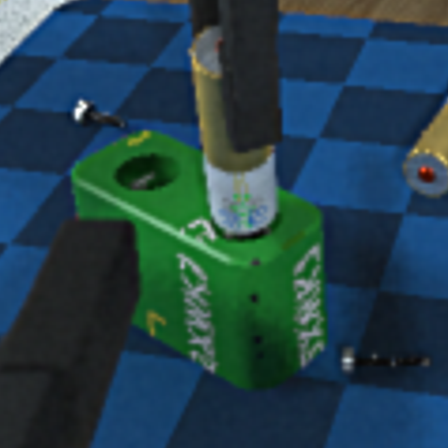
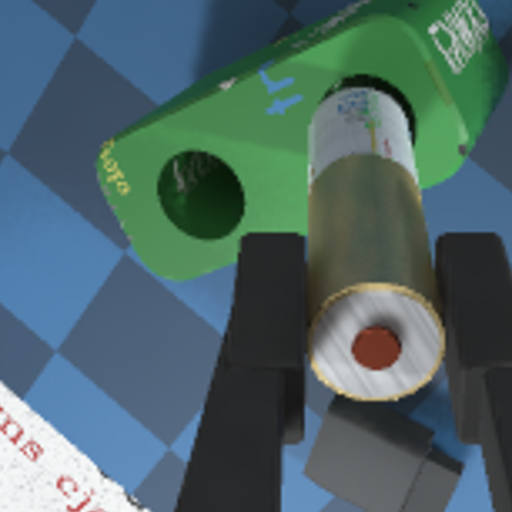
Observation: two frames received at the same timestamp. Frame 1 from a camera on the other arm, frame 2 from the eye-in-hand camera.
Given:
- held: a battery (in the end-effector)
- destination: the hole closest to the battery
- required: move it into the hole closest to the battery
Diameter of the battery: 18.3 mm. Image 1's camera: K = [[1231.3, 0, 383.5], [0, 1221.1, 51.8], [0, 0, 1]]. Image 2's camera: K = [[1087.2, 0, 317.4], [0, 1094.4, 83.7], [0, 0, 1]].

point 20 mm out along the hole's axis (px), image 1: x=240, y=160
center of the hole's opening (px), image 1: x=245, y=220
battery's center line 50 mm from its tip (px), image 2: x=371, y=281
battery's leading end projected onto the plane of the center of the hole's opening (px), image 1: x=245, y=220
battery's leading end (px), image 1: x=244, y=206
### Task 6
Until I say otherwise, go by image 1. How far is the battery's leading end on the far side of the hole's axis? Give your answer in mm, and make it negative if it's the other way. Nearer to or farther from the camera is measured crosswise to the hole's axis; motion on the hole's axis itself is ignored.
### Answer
0.0
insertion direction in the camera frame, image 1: [0.01, 0.88, 0.47]
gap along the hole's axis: 4.8 mm
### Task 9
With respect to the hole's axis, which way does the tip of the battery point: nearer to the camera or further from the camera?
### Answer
further
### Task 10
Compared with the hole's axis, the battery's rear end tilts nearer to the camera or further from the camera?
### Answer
nearer
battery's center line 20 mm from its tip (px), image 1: x=240, y=162
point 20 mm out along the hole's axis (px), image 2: x=332, y=161
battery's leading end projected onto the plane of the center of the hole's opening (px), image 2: x=366, y=124
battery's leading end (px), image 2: x=358, y=132
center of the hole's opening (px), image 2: x=366, y=124
